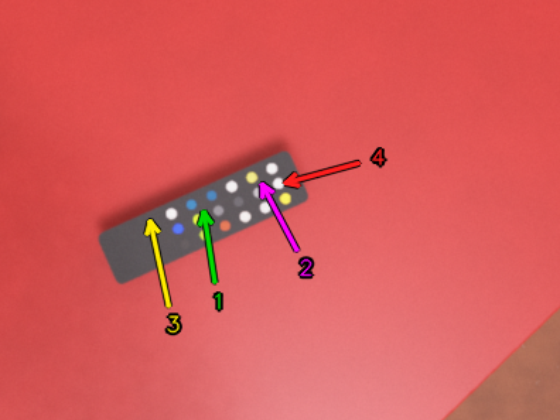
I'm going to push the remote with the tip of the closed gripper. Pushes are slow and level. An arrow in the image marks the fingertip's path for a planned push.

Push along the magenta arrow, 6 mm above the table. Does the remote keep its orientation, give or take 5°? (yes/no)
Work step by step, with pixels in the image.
The push goes from [296, 249] to [262, 184].
In the image, it goes mostly up.
The center of mass is at [204, 216].
The push's line passes right of the center of mass.
Pushing up, right of the center of mass, turns it counterclockwise.
Answer: no
